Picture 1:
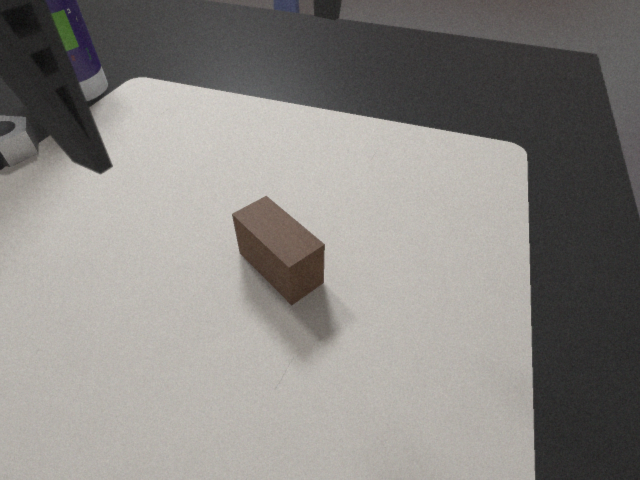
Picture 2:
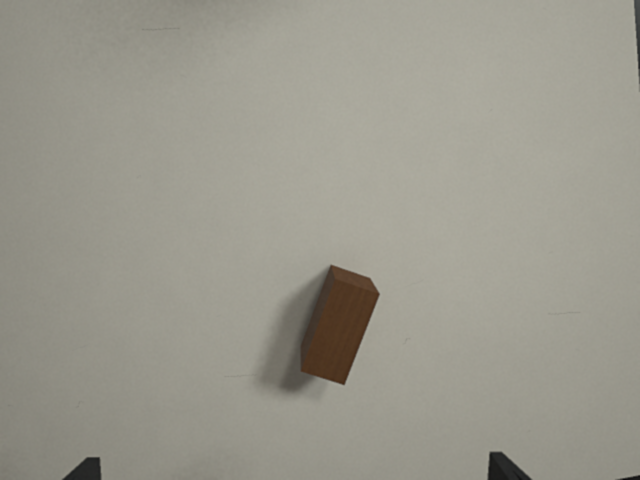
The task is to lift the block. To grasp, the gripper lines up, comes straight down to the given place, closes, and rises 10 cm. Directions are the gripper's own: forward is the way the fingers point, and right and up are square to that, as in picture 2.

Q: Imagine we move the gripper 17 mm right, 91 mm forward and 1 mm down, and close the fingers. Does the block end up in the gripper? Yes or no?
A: Yes

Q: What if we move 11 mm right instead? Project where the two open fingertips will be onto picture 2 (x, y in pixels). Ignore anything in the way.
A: [147, 471] and [531, 465]

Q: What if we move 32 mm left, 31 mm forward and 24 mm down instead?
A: [45, 478] and [350, 473]

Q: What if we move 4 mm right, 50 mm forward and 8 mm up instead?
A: [170, 360] and [445, 358]
